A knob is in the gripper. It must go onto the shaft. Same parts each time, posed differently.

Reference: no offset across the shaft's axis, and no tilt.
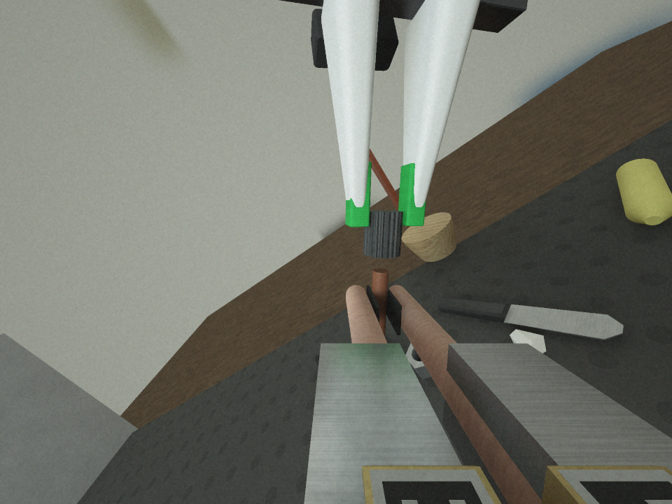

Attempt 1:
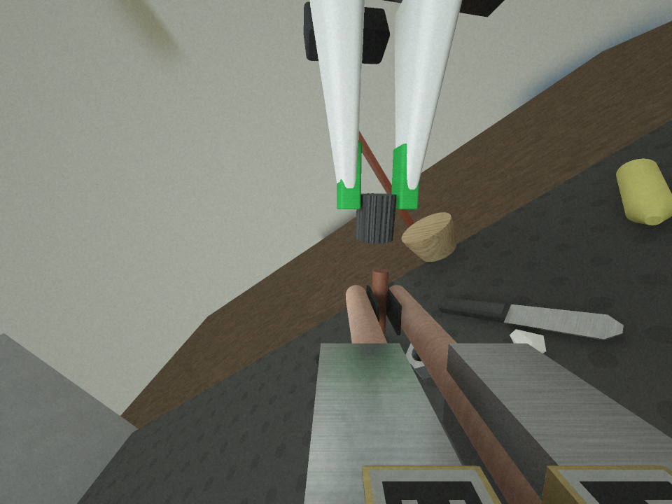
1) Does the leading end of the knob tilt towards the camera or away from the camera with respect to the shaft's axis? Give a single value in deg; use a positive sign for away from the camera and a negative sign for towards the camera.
+5
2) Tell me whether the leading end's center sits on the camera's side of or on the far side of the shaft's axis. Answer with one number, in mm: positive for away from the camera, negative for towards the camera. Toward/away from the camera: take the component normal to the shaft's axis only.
-1.4
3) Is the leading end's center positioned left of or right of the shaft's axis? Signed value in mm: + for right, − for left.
-4.3
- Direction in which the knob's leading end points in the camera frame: [-0.01, 0.96, 0.29]
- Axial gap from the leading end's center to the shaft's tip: 17.9 mm

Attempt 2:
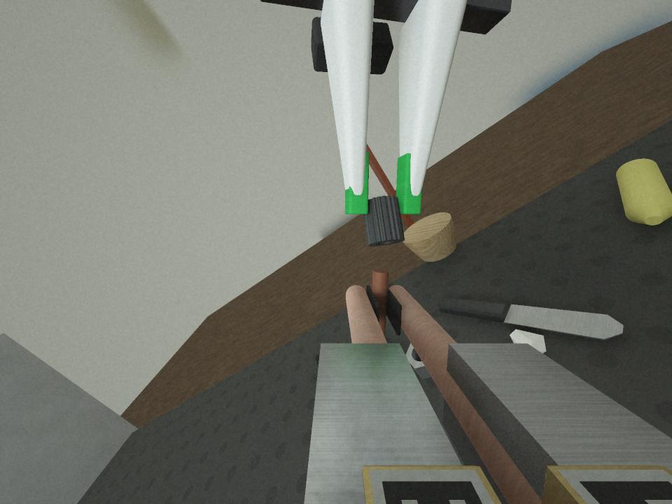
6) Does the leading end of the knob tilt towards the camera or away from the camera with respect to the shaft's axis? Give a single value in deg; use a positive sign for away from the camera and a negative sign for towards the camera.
-18
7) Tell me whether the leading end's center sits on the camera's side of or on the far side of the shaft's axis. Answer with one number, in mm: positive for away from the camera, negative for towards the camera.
+0.8
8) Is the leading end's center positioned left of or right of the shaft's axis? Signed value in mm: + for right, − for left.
+2.1
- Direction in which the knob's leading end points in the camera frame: [0.12, 0.98, -0.14]
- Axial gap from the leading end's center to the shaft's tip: 15.5 mm

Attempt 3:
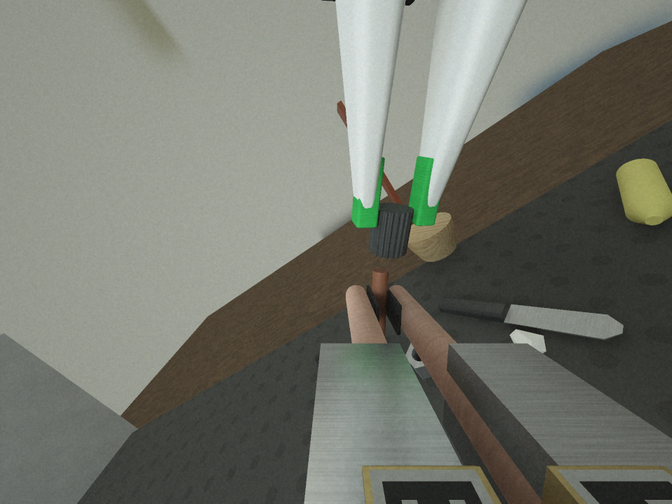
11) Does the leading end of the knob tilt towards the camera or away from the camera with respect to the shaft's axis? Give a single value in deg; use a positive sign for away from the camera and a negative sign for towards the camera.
+14
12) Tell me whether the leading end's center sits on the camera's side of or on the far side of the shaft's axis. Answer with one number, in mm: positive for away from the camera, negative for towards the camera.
-1.8
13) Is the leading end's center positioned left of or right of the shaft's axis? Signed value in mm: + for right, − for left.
+2.8
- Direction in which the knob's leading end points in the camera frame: [-0.03, 0.90, 0.44]
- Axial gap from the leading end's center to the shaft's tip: 12.1 mm

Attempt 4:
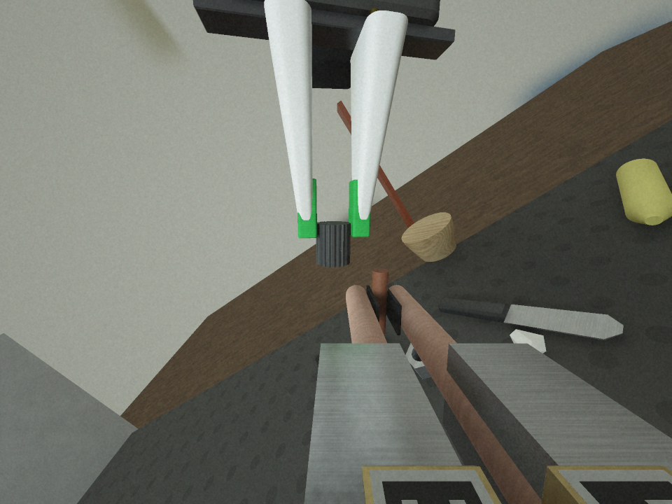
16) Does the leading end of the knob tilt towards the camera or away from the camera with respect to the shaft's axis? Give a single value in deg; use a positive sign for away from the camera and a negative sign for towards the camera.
+1
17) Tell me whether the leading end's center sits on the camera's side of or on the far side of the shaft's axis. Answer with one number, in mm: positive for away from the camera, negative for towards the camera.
+5.9
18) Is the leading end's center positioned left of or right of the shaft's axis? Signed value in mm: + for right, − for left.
-27.2
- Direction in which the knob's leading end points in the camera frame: [0.00, 0.97, 0.23]
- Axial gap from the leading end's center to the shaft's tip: 2.2 mm

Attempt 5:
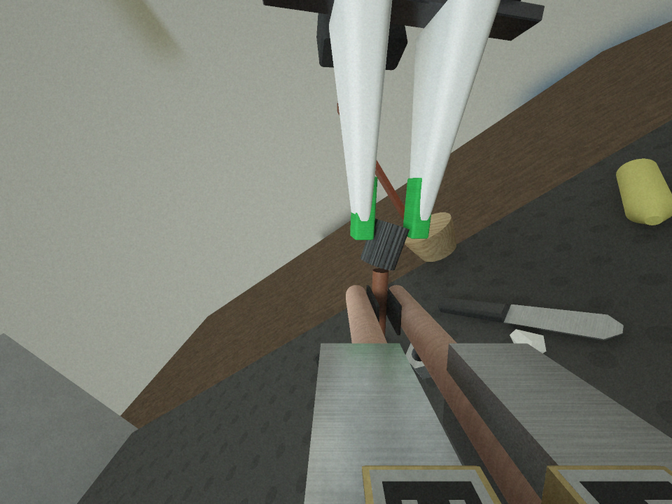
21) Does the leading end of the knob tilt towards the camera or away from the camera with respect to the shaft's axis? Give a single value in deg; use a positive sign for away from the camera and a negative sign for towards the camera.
-5
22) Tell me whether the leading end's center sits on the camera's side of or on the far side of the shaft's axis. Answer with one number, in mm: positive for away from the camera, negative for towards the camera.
+0.5
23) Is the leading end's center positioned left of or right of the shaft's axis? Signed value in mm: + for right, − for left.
-2.0
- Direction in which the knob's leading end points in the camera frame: [-0.30, 0.94, 0.16]
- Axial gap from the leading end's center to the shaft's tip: 3.6 mm

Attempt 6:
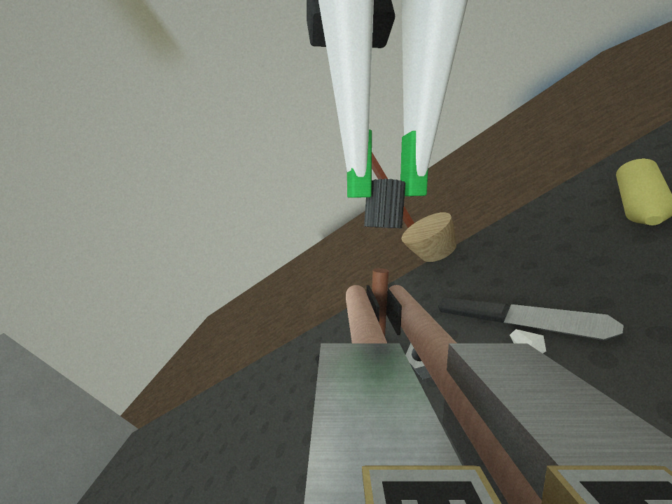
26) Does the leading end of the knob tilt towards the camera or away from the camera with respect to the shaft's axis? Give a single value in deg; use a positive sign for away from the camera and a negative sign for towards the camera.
-8
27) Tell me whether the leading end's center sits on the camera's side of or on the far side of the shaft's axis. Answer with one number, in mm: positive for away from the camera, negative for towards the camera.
0.0
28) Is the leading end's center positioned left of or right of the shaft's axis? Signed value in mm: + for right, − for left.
0.0
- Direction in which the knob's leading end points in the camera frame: [-0.06, 1.00, 0.08]
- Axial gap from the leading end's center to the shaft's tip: 24.1 mm

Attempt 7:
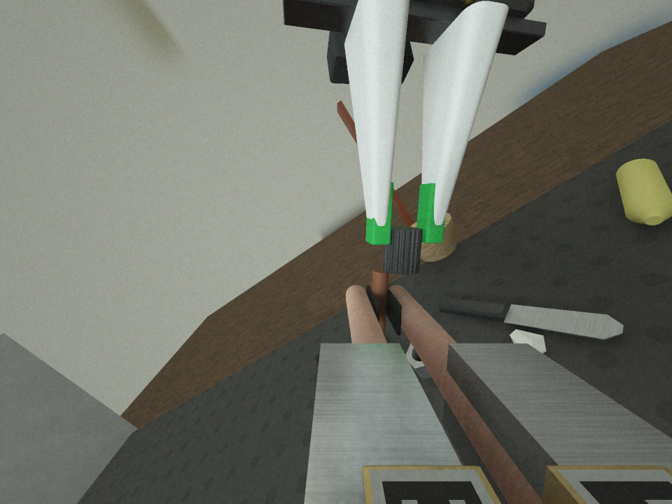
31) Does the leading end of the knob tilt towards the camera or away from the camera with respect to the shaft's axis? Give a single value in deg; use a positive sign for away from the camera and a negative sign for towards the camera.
0
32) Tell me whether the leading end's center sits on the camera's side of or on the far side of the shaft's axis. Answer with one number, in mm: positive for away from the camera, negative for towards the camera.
+4.2
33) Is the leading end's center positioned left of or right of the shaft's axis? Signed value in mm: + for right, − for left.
+10.6
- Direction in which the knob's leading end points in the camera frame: [-0.01, 0.98, 0.20]
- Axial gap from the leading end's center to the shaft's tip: 0.1 mm
